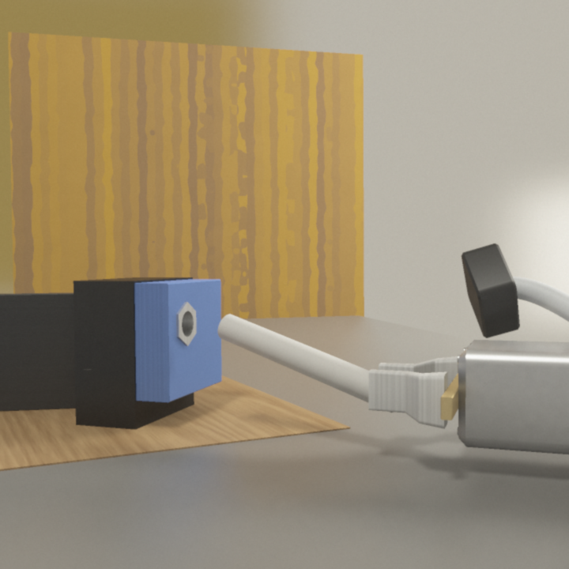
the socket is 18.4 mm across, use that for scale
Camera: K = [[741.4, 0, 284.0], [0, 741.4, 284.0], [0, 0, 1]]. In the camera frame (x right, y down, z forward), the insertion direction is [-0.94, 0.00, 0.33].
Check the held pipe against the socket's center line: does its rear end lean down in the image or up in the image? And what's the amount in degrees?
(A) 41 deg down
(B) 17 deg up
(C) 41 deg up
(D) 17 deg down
D

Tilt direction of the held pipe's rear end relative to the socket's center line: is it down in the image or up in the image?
down

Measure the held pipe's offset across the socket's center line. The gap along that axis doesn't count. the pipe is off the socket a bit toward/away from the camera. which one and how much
toward, 4 mm

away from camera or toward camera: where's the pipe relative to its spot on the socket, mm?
toward camera, 4 mm

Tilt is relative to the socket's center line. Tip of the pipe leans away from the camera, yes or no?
Yes

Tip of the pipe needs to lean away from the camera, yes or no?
No

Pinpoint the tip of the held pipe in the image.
(226, 326)

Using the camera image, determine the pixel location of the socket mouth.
(187, 323)

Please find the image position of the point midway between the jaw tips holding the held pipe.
(375, 385)

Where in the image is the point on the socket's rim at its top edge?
(188, 311)

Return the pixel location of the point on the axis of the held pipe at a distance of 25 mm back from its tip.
(254, 338)

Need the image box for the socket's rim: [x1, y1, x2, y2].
[181, 311, 193, 336]

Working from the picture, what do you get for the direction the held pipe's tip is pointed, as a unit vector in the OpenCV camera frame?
[-0.80, -0.29, 0.53]

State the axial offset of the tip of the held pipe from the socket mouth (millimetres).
32

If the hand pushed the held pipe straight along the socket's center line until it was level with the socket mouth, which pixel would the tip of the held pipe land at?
(185, 325)

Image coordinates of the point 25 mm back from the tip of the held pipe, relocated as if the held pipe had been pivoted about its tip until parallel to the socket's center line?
(260, 327)
